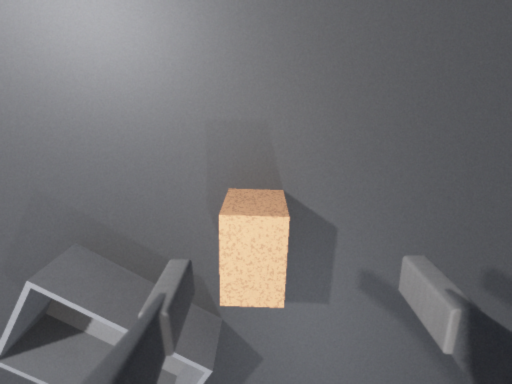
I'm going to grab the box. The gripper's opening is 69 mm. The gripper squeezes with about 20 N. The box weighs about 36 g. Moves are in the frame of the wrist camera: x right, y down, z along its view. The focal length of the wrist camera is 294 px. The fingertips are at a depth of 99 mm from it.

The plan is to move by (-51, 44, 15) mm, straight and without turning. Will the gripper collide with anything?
No

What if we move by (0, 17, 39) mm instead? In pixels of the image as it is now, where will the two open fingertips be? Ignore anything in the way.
(211, 289) and (359, 287)

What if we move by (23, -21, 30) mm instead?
(261, 209) and (419, 206)

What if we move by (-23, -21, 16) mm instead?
(143, 211) and (319, 207)

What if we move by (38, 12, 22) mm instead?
(296, 290) and (466, 288)

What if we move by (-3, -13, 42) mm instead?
(205, 224) and (349, 221)

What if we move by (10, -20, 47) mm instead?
(234, 210) and (374, 207)

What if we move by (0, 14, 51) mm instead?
(214, 275) and (350, 273)
